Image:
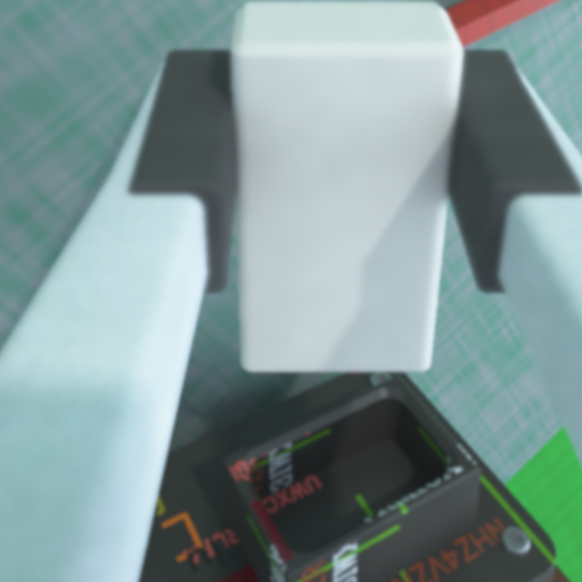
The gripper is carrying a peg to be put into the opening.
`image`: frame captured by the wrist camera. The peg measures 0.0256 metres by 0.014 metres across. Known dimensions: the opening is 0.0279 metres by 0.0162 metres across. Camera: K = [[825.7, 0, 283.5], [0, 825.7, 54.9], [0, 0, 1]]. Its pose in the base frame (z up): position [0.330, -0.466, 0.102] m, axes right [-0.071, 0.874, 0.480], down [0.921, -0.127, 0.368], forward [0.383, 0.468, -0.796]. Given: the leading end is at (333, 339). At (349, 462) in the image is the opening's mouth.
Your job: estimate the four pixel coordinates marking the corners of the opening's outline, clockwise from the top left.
(241, 461), (394, 387), (459, 463), (294, 554)
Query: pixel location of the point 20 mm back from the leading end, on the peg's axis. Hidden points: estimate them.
(337, 224)
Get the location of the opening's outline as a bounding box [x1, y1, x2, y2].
[241, 387, 459, 554]
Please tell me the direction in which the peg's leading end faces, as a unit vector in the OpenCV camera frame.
[0.00, 0.90, 0.43]
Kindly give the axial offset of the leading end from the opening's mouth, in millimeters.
20.4
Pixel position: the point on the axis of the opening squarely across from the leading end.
(351, 360)
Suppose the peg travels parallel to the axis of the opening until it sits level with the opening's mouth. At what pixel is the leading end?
(332, 440)
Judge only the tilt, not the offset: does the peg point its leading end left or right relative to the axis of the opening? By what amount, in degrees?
1 deg left
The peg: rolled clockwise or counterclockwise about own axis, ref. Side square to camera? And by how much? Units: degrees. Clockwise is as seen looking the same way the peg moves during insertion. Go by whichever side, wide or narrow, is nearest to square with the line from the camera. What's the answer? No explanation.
5 deg counterclockwise
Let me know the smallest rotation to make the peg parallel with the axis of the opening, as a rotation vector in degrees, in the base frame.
[0, -1, 1]
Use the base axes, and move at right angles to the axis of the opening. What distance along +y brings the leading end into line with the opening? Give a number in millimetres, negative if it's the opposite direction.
0.2
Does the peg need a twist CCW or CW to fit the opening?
It needs a 29° twist CCW.
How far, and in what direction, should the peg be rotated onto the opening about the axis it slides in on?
29 degrees counterclockwise
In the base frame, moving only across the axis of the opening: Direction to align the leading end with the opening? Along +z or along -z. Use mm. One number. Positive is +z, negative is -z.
4.6
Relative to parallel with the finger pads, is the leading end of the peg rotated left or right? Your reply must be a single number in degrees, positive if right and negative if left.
0
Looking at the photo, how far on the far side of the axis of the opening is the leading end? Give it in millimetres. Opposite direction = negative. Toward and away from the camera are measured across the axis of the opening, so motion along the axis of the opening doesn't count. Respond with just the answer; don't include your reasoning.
3.7
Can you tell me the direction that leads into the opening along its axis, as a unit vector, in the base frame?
[0.99, 0.10, 0.00]
